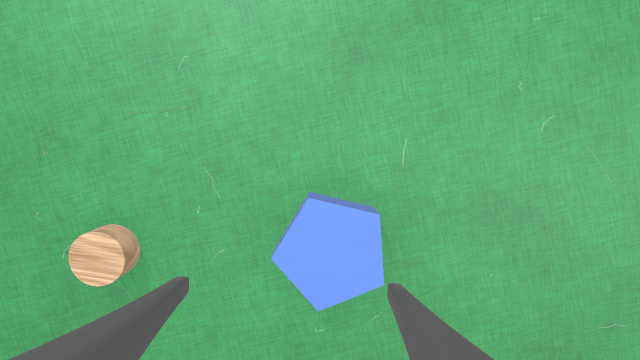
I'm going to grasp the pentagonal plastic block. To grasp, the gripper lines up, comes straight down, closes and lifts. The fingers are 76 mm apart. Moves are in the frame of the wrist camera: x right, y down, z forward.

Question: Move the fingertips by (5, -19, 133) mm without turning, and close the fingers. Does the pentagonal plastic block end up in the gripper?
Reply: No

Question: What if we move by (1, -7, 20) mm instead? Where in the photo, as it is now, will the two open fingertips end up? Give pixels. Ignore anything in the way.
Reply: (205, 256) and (380, 261)

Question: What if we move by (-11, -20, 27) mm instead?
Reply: (183, 224) and (353, 229)

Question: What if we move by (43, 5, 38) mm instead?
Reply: (304, 274) and (463, 279)

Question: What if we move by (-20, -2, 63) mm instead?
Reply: (189, 249) and (330, 254)
